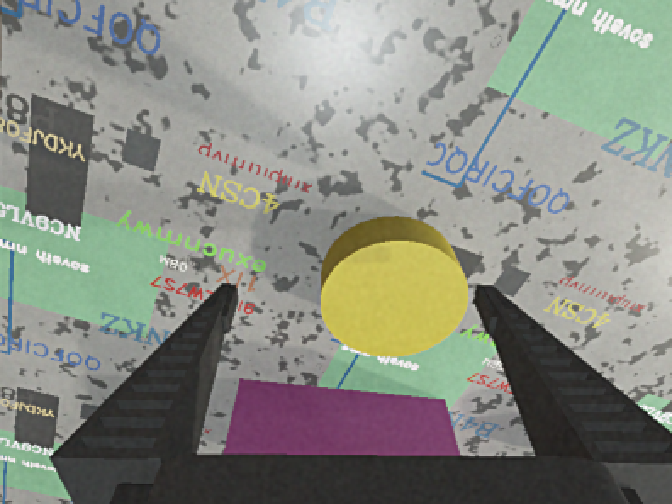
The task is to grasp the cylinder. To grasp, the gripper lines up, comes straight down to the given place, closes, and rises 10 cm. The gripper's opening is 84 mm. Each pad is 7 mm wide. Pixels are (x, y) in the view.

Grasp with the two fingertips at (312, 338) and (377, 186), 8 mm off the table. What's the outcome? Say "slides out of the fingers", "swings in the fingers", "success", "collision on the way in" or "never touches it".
slides out of the fingers
